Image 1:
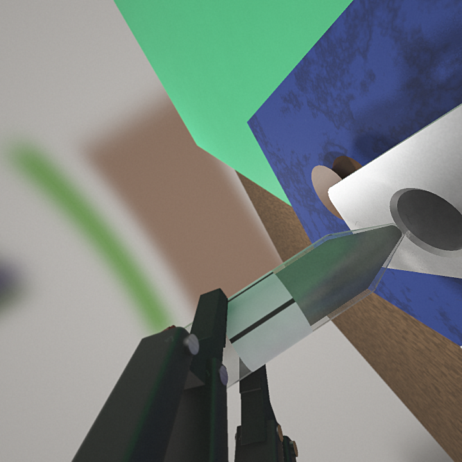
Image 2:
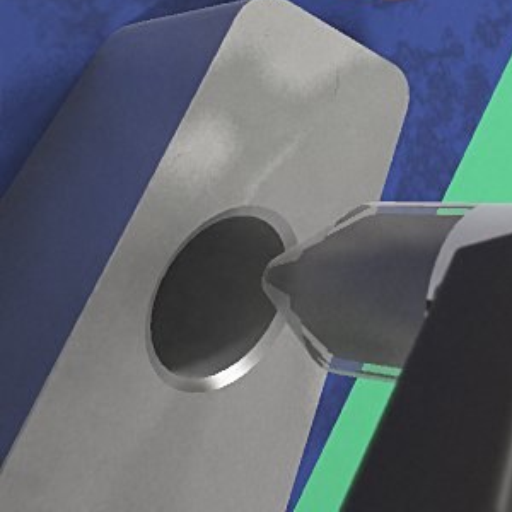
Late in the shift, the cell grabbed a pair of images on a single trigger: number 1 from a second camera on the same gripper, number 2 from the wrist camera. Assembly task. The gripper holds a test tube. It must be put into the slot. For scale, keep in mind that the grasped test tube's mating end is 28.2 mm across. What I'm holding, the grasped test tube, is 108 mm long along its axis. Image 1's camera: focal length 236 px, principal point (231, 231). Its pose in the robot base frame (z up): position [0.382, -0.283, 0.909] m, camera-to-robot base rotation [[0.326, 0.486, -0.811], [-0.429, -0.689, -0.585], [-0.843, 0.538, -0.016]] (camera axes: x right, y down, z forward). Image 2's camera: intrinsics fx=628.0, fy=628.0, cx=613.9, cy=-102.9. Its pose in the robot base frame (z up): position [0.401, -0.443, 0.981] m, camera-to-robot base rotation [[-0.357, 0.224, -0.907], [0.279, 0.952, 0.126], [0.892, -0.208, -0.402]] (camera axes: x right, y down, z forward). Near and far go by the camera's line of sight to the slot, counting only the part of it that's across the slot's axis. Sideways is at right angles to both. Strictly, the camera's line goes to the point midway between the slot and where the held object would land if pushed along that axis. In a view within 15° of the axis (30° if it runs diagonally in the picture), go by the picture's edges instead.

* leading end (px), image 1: (397, 230)
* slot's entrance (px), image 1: (425, 223)
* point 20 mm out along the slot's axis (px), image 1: (383, 249)
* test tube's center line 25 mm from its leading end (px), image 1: (347, 262)
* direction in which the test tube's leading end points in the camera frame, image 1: [0.84, -0.54, 0.04]
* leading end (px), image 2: (277, 275)
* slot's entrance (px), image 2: (231, 292)
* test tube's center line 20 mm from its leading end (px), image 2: (345, 281)
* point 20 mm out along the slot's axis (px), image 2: (297, 297)
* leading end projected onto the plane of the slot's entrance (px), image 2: (250, 273)
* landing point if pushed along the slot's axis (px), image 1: (414, 219)
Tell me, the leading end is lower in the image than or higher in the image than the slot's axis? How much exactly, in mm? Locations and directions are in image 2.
4 mm higher
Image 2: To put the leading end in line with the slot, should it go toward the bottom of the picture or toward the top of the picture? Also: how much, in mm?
4 mm down
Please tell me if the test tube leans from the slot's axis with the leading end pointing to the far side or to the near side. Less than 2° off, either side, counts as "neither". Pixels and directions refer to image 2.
neither
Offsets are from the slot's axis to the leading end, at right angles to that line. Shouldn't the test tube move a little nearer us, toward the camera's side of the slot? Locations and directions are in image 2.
Yes
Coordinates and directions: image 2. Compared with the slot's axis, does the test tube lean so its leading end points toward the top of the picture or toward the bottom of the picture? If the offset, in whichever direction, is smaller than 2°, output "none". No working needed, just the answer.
none
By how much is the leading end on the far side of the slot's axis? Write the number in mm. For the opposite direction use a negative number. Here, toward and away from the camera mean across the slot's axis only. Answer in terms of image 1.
3
